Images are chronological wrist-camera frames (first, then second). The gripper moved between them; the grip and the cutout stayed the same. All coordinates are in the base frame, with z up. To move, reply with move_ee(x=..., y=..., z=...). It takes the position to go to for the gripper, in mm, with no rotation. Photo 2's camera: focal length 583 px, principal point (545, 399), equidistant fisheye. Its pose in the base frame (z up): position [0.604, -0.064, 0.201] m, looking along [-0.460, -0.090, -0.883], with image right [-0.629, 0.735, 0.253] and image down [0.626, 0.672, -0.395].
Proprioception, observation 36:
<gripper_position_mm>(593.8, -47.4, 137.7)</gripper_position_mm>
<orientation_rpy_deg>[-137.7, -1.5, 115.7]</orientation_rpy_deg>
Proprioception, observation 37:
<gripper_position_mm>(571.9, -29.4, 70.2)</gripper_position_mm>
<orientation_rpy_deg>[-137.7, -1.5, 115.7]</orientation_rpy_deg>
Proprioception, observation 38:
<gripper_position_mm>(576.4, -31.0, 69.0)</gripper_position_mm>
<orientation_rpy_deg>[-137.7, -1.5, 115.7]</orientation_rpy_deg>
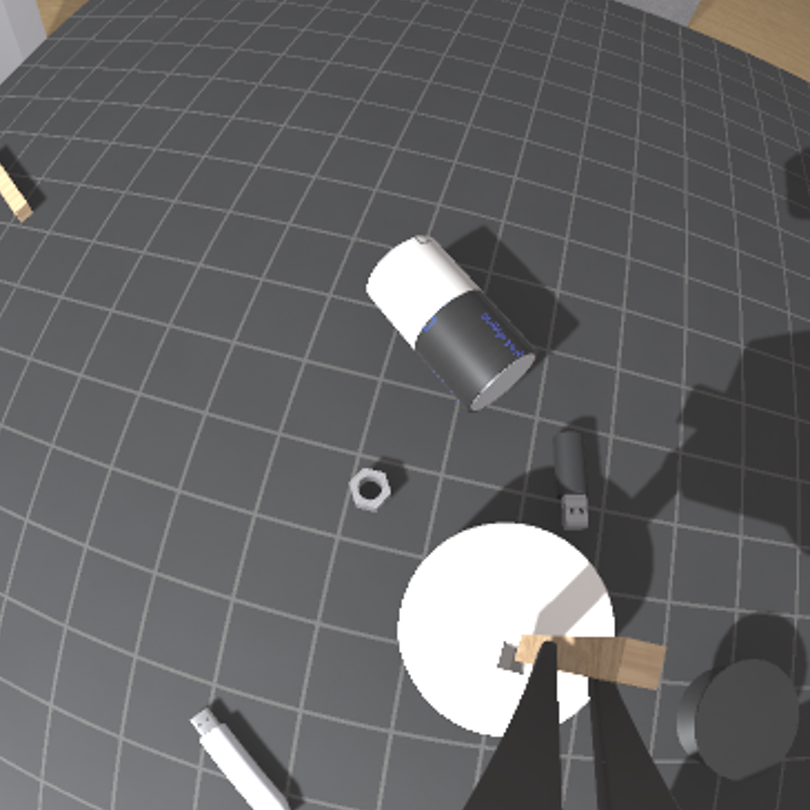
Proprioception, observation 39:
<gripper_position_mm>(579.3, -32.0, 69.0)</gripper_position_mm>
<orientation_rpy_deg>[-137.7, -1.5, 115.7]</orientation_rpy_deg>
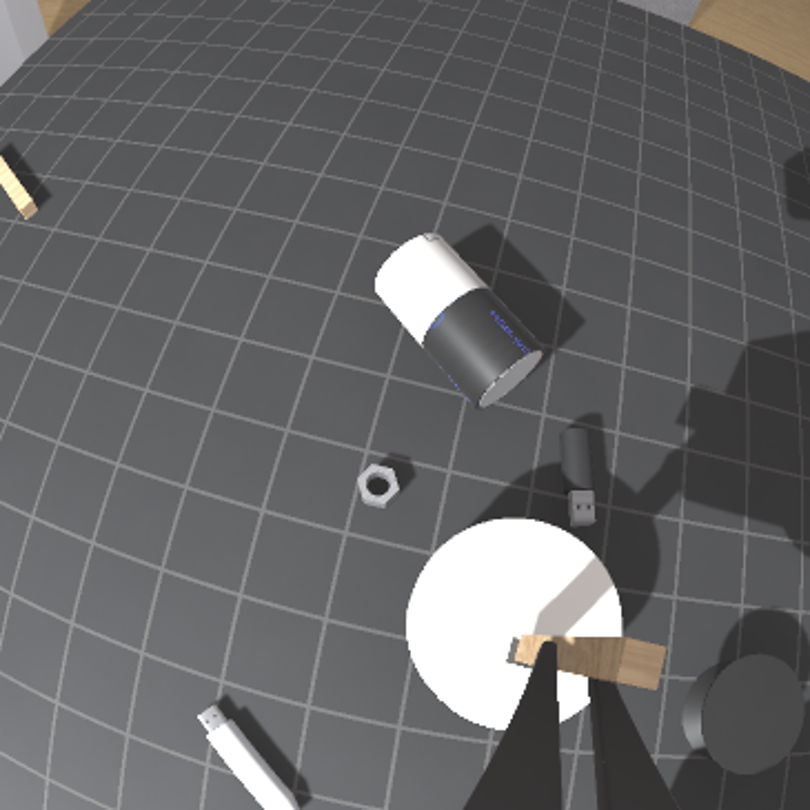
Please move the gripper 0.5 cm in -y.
move_ee(x=579.3, y=-37.0, z=69.0)
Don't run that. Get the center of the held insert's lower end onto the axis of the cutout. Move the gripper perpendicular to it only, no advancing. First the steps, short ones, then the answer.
Now at (579.3, -32.0, 69.0)
Move by (1.2, -0.3, 0.0)
x: 579.3 + 1.2 = 580.5
y: -32.0 - 0.3 = -32.3
z: 69.0 + 0.0 = 69.0
Answer: move_ee(x=580.5, y=-32.3, z=69.0)
